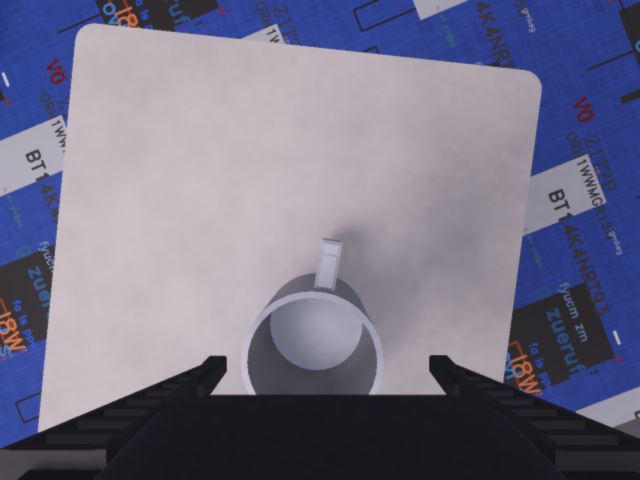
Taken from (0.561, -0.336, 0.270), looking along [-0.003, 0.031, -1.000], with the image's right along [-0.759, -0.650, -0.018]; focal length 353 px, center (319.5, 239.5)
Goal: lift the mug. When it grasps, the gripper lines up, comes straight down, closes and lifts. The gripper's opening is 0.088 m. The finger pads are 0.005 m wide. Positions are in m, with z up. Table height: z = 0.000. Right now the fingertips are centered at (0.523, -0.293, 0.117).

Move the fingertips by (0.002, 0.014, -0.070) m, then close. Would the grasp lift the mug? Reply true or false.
true

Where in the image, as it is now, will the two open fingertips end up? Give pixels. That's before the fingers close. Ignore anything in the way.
(240, 337) and (378, 336)
